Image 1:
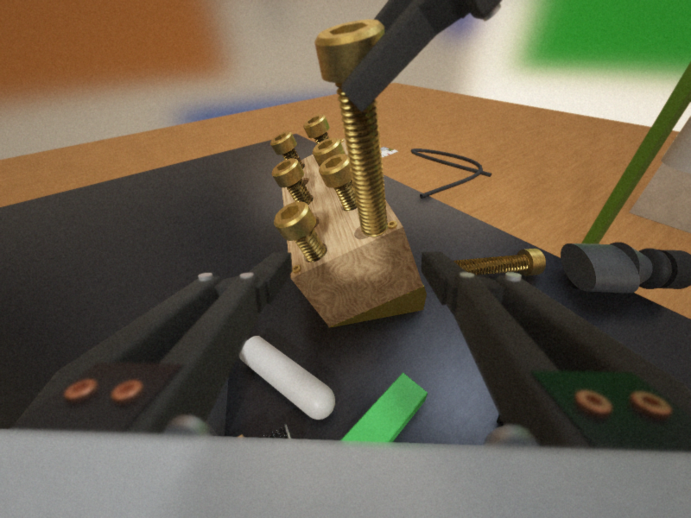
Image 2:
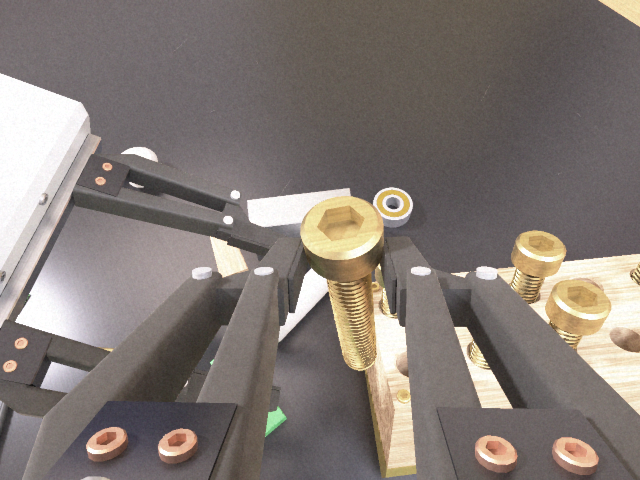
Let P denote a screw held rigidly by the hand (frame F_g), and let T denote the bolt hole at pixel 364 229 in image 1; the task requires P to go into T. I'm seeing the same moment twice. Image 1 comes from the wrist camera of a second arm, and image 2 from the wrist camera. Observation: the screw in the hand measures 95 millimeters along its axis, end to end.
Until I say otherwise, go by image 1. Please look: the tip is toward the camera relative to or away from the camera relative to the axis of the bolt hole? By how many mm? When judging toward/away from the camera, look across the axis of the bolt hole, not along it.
toward, 27.9 mm
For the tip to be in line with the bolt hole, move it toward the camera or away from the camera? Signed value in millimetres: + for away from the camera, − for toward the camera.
27.9
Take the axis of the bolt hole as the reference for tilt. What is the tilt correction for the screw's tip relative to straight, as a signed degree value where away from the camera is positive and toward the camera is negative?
-6°
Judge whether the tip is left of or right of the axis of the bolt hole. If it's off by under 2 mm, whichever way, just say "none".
right
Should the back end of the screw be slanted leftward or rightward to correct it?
It should be slanted leftward.
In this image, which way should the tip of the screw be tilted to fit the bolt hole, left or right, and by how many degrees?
Right, 11 degrees
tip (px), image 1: (374, 228)
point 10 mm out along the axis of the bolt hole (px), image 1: (359, 219)
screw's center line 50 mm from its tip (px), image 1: (363, 148)
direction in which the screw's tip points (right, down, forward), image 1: [0.18, 0.67, 0.72]
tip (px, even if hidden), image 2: (360, 355)
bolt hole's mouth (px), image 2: (412, 362)
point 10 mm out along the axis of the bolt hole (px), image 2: (414, 350)
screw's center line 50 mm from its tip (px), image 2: (352, 300)
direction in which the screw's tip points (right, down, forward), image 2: [0.13, 0.62, 0.78]
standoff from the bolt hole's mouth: 19.5 mm
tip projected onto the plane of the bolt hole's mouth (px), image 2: (359, 378)
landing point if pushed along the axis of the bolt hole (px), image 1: (384, 250)
